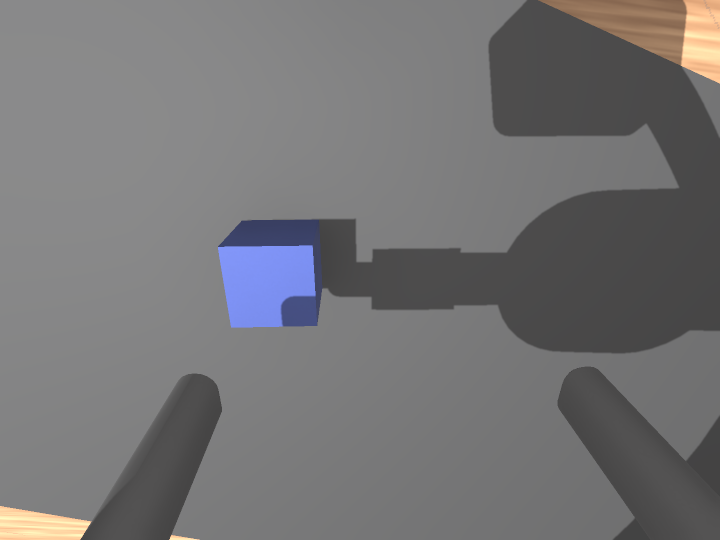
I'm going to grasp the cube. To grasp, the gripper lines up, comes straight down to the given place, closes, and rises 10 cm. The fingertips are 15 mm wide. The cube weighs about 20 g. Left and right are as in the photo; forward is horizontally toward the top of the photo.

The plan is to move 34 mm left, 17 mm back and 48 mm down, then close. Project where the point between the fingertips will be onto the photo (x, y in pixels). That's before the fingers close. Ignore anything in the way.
(283, 339)

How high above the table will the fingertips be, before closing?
16 mm

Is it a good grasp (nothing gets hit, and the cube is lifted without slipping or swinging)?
No

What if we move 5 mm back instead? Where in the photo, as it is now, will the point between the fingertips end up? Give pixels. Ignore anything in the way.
(391, 408)

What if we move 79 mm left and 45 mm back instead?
(105, 523)

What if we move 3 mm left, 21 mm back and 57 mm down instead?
(367, 331)
